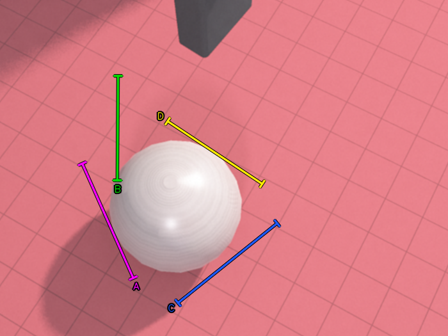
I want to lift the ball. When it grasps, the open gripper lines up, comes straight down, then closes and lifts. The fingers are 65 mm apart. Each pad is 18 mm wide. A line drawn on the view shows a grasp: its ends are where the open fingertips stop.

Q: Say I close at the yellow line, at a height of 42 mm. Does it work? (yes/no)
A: no
